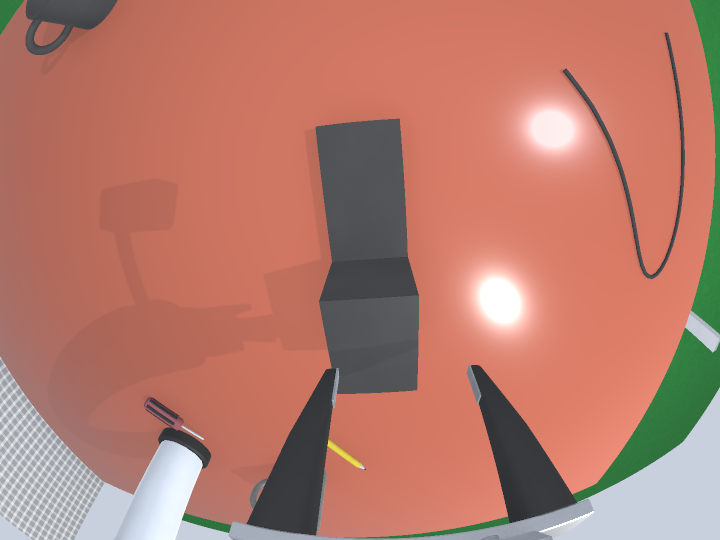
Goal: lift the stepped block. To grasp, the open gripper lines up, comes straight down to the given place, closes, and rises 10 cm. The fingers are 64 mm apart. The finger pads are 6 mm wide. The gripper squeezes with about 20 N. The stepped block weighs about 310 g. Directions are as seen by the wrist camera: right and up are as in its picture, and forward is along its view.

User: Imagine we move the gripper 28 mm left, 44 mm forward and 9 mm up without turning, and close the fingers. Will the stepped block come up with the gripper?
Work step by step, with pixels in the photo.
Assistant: Open fingertips: (298, 335) and (400, 335)
Their height above the table: 60 mm
Way in: a finger hits the stepped block at (401, 348).
Answer: No

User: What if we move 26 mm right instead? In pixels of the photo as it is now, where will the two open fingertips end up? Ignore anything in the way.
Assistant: (391, 371) and (511, 364)

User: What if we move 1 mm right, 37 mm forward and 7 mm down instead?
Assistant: (344, 362) and (448, 360)
